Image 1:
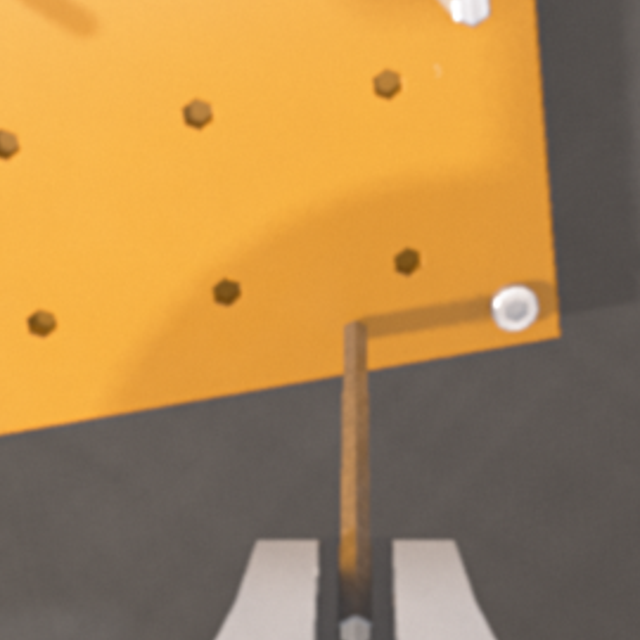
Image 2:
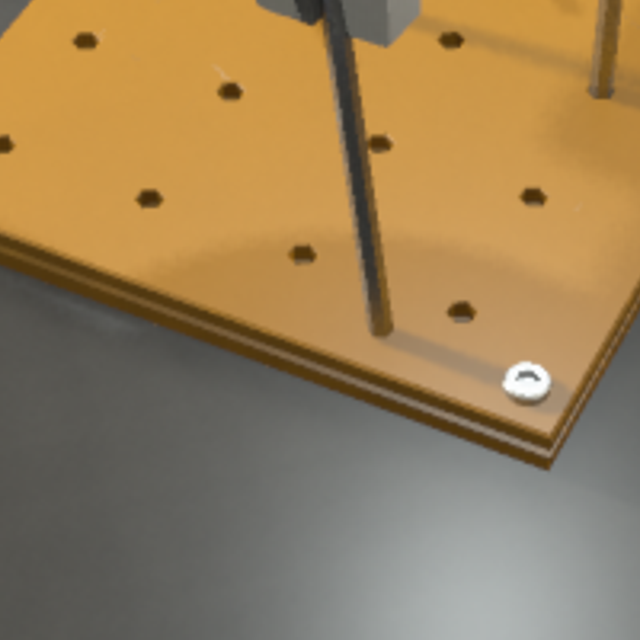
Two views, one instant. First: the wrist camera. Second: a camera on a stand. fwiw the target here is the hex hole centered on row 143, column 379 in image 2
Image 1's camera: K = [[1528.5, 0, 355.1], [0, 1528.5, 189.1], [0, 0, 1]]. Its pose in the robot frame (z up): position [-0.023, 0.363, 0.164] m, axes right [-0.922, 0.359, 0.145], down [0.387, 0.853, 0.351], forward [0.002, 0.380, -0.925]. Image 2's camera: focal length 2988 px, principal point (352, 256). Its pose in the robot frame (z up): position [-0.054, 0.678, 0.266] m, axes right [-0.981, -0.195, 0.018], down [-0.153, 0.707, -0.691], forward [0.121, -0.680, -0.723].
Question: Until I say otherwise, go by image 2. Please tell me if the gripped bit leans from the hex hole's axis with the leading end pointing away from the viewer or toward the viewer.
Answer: toward
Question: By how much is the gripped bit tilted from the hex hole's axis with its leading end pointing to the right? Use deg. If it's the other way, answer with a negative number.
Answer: 8
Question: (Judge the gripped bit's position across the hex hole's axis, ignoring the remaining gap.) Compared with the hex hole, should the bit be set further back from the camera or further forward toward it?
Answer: Further back
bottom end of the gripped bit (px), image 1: (355, 331)
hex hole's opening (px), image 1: (198, 114)
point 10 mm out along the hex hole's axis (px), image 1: (203, 144)
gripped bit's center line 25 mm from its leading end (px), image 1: (355, 443)
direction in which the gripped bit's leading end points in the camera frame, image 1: [0.00, -0.37, 0.93]
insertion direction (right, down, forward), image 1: [-0.15, -0.35, 0.93]
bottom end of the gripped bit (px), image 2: (381, 331)
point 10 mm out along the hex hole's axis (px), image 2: (382, 84)
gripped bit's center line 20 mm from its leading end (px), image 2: (362, 204)
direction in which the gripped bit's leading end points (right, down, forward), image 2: [0.11, 0.73, 0.67]
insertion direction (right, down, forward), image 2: [-0.02, 0.69, 0.72]
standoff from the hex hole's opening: 0 mm
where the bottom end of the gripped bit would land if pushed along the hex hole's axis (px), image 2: (381, 332)
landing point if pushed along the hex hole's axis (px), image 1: (355, 329)
